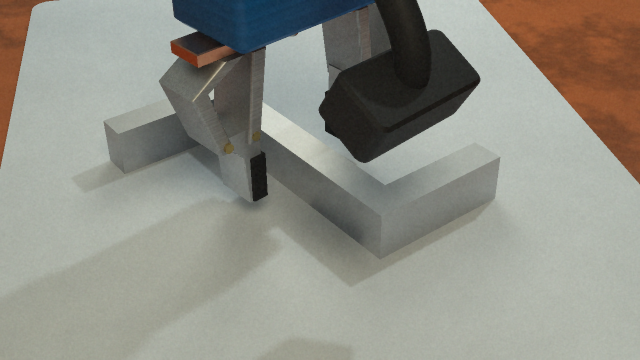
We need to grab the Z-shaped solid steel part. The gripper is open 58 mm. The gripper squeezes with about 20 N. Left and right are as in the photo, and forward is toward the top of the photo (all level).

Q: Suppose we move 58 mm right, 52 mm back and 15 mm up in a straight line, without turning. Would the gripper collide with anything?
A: Yes.
